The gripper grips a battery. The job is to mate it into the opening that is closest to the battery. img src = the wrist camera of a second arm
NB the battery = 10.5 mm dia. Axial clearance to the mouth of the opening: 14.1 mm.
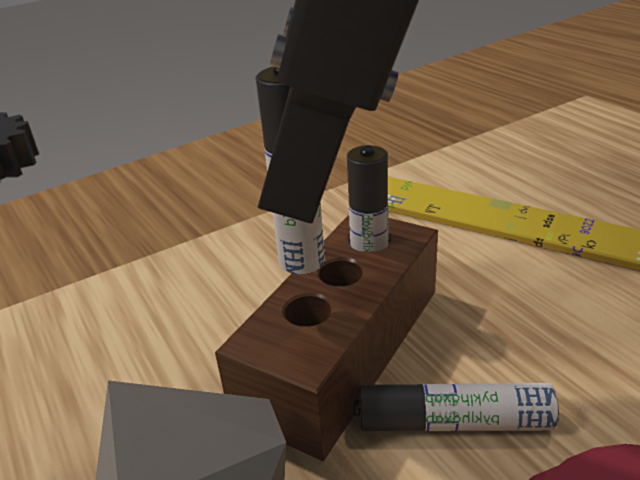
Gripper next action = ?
It's lined up and straight, so guide it straight in.

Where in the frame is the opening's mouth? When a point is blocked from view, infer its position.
[307, 309]

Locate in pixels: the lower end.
[302, 261]

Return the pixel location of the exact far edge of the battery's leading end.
[300, 248]

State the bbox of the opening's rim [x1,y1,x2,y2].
[284, 294, 331, 324]

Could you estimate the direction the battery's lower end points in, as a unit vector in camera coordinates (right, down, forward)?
[0.07, 0.82, 0.56]

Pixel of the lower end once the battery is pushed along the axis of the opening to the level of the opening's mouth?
[306, 308]

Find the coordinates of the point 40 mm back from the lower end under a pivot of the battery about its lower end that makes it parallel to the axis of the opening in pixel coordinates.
[285, 93]
